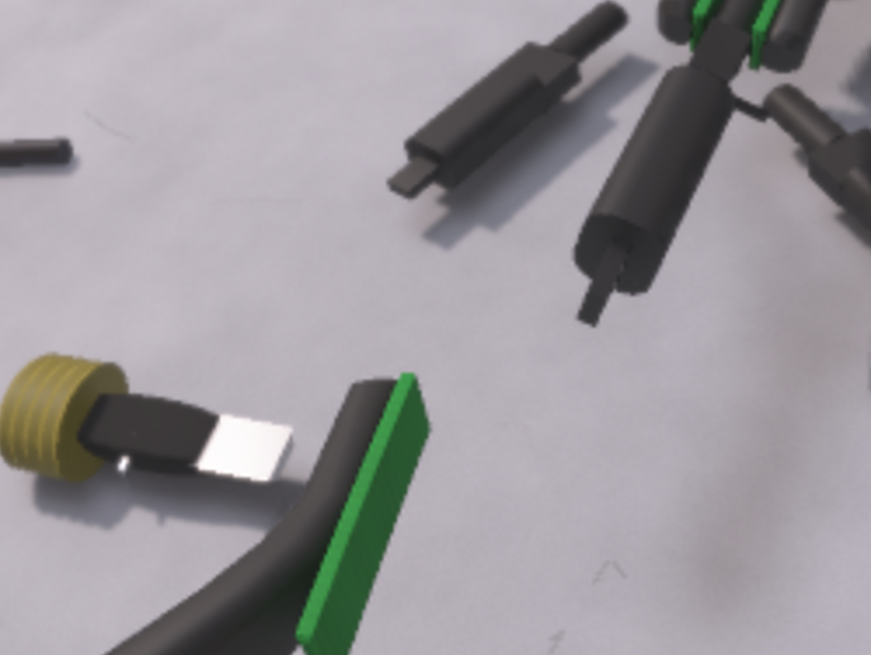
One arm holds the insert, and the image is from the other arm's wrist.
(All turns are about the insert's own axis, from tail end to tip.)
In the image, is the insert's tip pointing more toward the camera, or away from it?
Toward
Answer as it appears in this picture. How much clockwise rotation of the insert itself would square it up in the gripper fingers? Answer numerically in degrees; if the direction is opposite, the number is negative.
-12
